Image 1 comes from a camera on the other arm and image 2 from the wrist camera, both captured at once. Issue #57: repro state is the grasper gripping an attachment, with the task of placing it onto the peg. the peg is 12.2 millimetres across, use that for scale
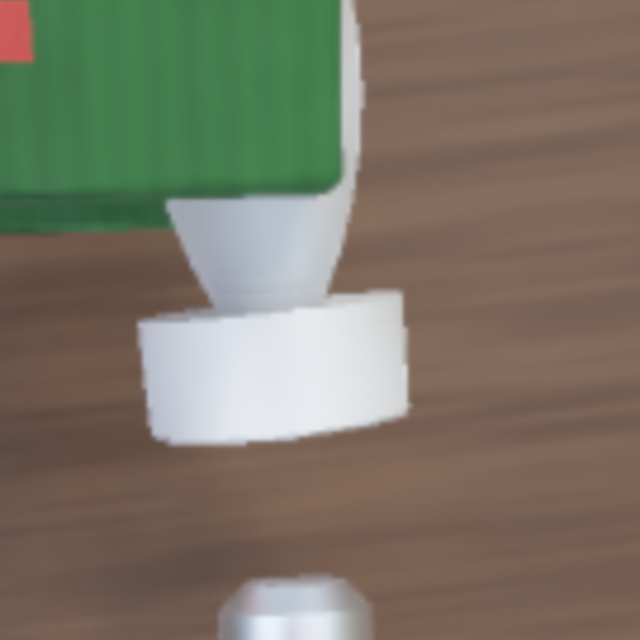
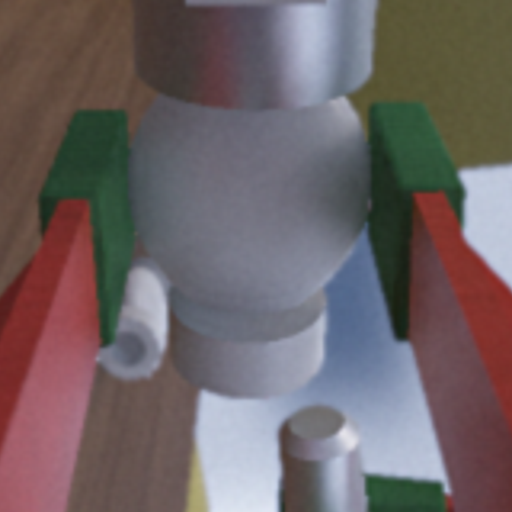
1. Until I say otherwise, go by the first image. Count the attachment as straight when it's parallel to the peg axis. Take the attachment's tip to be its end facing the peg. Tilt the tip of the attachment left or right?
Left

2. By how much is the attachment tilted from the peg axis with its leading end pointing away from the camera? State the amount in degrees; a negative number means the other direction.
7

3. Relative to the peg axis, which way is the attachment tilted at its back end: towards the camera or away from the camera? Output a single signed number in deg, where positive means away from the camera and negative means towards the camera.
-7

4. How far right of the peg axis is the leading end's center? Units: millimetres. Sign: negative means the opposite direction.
-0.7

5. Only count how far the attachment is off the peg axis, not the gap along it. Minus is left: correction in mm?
0.7 mm

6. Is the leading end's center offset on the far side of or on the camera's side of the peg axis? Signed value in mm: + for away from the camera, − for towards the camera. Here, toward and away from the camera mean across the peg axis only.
9.0

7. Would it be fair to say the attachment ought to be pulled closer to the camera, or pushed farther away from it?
pulled
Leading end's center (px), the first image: x=279, y=422
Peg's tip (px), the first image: x=294, y=581
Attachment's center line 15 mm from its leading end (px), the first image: x=262, y=234
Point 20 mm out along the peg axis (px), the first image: x=284, y=321
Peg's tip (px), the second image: x=316, y=421
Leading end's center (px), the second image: x=245, y=351
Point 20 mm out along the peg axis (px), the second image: x=304, y=300
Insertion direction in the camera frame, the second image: [0.13, 0.93, 0.35]
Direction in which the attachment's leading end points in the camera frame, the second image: [0.01, 0.91, 0.42]
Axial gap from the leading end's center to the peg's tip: 12.5 mm
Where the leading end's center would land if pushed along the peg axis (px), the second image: x=254, y=425
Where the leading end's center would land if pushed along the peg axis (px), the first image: x=285, y=572
